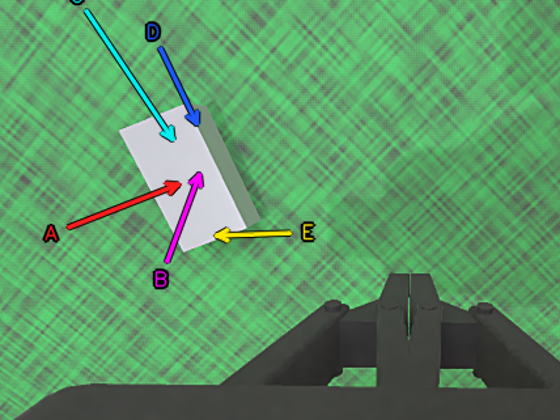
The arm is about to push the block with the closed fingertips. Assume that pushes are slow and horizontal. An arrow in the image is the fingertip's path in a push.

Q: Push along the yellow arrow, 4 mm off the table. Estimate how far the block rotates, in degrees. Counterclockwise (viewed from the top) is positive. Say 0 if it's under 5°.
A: -36
